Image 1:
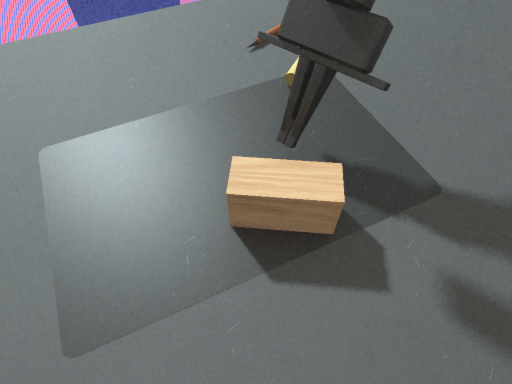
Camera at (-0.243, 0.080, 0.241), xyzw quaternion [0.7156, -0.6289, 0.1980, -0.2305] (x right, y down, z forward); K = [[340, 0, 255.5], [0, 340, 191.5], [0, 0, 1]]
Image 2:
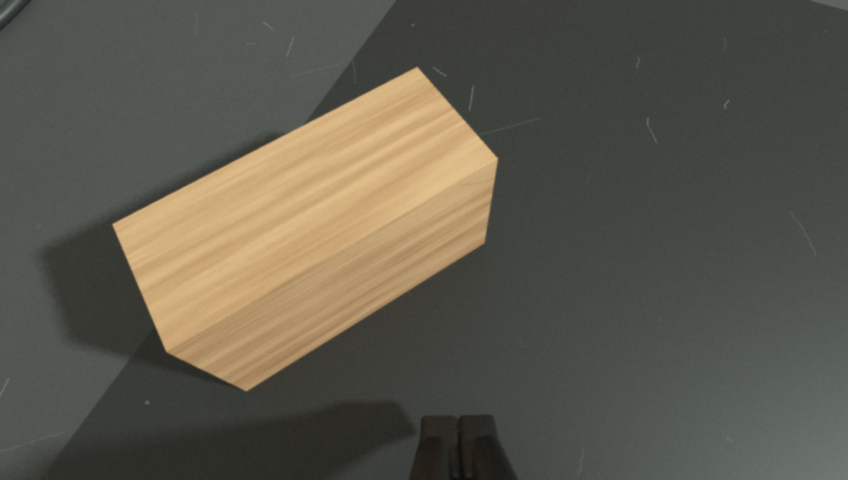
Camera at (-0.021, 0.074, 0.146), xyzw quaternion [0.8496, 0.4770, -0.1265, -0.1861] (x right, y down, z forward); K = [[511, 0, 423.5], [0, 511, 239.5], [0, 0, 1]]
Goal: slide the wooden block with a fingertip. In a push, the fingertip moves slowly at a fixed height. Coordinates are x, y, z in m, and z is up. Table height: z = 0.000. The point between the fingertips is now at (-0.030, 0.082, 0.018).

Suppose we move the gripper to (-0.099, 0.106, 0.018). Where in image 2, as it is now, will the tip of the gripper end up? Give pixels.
(400, 177)

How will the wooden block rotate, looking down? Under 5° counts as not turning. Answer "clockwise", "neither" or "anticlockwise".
anticlockwise
